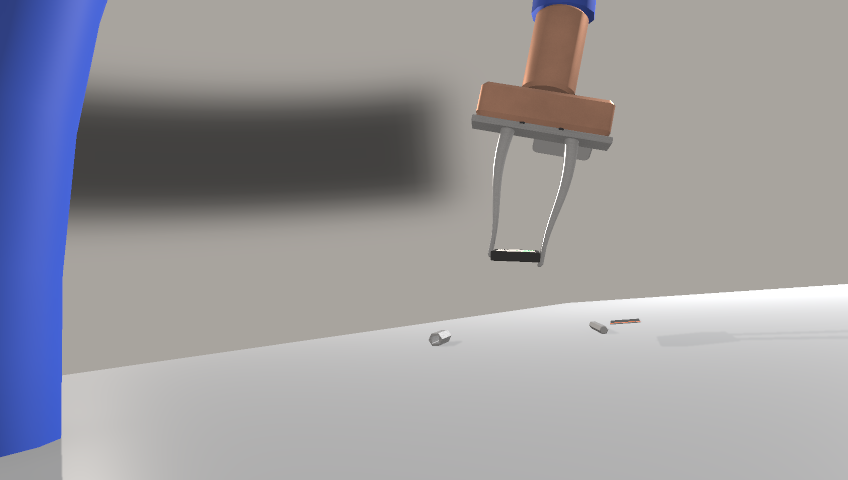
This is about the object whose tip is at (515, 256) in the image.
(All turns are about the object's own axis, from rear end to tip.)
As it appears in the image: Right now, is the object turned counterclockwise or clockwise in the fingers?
Counterclockwise

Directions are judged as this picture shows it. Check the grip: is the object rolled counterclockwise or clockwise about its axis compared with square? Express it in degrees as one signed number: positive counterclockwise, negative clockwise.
+9.3

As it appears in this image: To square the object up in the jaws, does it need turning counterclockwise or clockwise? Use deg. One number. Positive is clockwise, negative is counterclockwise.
+9.3

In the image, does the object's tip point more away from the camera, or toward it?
Toward

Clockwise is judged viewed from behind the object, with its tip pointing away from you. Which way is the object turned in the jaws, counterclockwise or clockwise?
Clockwise
